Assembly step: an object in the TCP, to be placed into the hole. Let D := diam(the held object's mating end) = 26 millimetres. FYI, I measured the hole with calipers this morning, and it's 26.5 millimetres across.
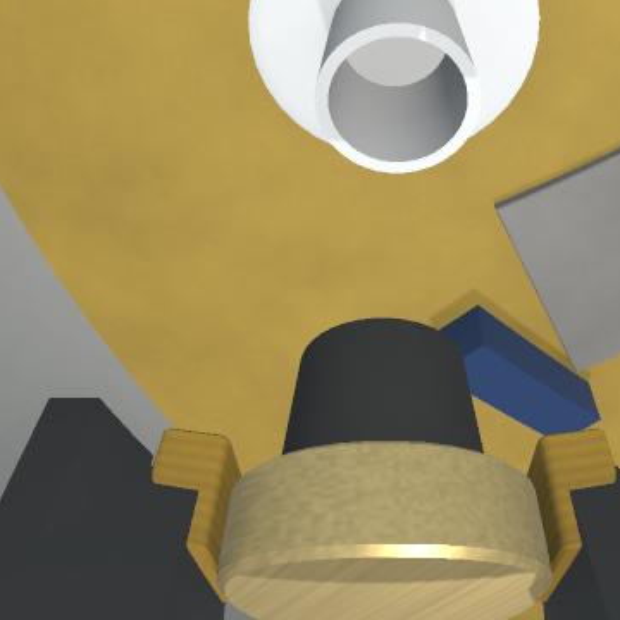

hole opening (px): (398, 102)
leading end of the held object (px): (382, 371)
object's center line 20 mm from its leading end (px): (383, 484)
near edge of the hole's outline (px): (397, 36)
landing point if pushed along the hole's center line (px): (382, 204)
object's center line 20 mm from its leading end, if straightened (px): (381, 484)
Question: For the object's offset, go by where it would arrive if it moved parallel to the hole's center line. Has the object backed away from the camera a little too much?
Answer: Yes
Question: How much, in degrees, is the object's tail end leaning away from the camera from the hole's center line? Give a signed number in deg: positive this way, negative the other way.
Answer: 0
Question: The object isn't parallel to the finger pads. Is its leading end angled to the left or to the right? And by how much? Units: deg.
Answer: 1 degree left
